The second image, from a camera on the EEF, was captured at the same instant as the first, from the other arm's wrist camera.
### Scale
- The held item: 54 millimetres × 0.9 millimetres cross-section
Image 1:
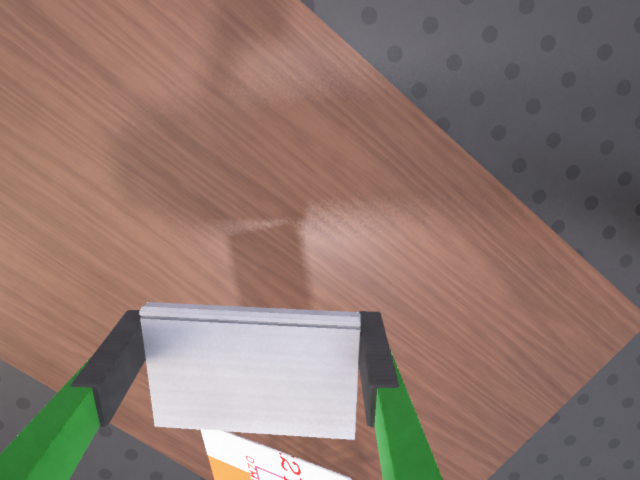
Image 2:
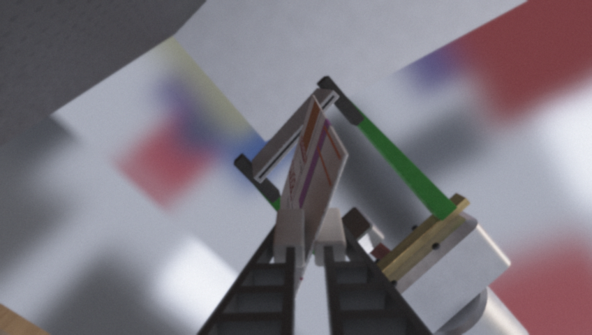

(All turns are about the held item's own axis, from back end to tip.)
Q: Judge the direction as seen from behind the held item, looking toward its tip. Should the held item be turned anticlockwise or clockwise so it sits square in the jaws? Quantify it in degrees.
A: Anticlockwise, 19°
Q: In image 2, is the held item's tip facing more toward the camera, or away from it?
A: Away
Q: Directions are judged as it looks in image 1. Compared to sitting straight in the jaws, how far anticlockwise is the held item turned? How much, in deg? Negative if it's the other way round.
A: 19
